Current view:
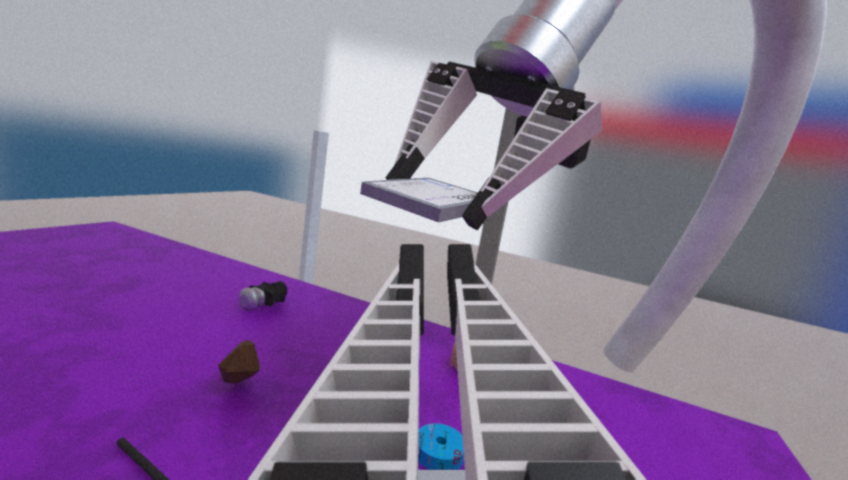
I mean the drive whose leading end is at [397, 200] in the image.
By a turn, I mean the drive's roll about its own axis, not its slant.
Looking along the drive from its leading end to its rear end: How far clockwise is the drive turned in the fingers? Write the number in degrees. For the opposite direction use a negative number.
-5.1
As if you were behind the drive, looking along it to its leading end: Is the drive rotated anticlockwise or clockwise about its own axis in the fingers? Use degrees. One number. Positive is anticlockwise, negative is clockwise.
-5.1
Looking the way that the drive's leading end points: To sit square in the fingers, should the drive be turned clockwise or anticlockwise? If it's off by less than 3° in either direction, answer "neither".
Anticlockwise
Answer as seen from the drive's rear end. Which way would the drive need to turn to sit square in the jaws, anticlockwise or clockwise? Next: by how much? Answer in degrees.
Anticlockwise, 5.1°
